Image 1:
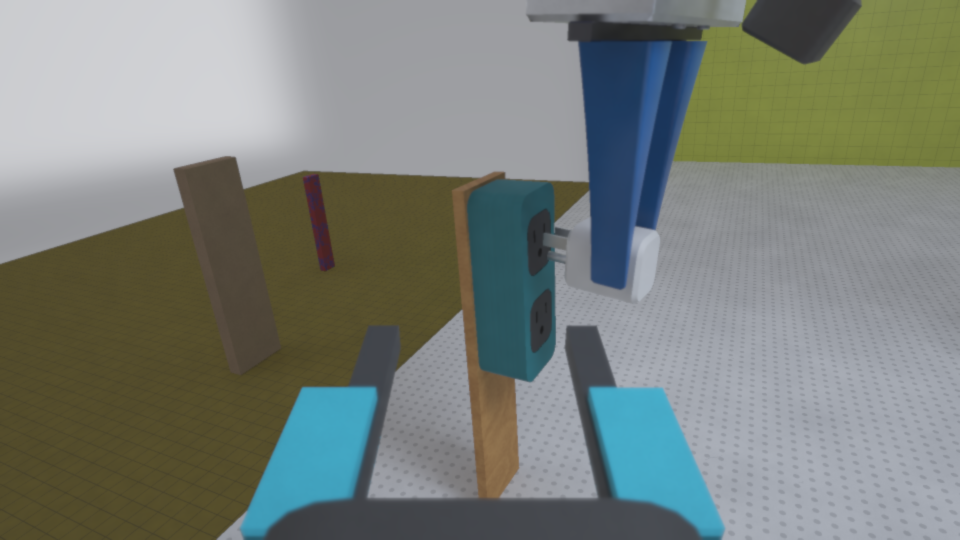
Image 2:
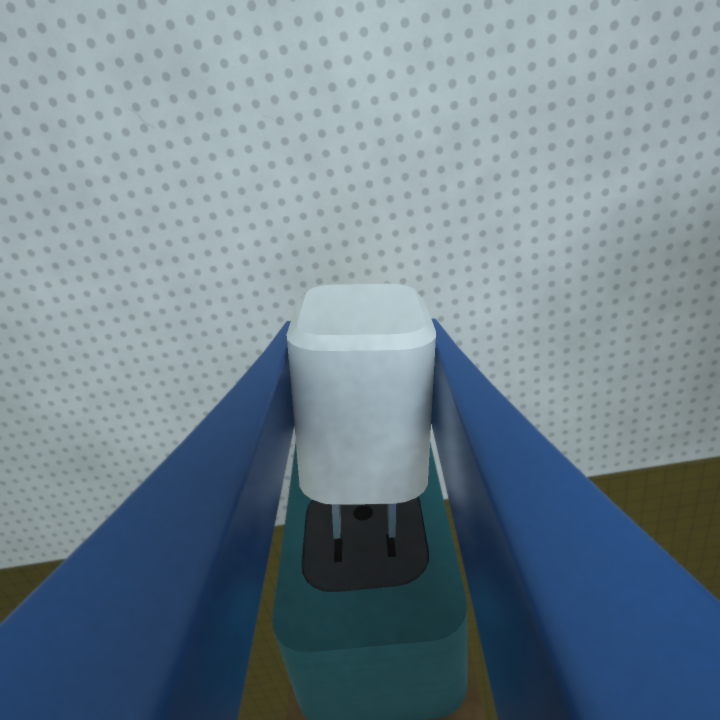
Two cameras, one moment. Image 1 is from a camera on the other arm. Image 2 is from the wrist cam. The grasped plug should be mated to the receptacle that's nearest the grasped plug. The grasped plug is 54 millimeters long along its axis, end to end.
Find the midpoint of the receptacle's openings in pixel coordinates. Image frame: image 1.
(539, 242)
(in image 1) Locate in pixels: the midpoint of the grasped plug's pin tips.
(548, 244)
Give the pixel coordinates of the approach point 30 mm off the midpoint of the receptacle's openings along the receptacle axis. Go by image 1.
(594, 248)
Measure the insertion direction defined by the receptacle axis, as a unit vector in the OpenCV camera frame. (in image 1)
[-0.87, -0.14, 0.48]
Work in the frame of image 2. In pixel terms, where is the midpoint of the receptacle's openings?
(363, 530)
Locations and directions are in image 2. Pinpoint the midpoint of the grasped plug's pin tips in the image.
(364, 513)
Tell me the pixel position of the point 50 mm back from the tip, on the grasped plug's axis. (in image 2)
(361, 322)
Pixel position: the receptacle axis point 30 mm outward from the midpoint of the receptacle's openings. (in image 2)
(349, 436)
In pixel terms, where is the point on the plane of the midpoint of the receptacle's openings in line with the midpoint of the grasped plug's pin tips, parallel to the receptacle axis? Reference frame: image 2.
(366, 528)
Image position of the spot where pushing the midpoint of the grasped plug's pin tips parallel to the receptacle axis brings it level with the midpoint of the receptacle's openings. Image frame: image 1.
(539, 243)
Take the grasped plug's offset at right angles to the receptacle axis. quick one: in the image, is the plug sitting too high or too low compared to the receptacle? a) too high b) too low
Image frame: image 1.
b
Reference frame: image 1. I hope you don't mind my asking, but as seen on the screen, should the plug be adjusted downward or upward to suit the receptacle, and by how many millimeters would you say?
Upward, 0.8 mm
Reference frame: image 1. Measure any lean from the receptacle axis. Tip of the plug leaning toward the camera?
No
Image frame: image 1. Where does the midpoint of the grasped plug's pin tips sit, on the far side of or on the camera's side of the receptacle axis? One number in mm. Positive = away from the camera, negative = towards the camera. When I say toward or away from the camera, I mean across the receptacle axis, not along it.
-0.4
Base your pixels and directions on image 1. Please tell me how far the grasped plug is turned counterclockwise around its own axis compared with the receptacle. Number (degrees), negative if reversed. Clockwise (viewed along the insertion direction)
-1
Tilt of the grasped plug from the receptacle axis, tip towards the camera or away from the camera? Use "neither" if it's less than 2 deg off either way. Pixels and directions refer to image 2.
Towards
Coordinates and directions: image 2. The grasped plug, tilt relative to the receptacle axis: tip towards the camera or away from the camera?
Towards
